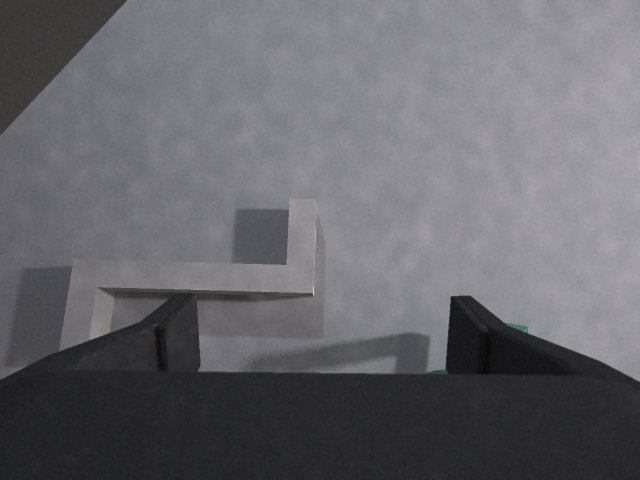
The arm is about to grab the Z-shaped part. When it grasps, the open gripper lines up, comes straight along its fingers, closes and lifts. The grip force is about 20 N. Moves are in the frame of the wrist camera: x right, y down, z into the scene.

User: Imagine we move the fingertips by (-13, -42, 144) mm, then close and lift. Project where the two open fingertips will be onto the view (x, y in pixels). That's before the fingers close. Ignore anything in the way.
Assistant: (242, 217) and (360, 218)

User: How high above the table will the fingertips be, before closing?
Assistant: 23 mm

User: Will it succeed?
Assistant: Yes
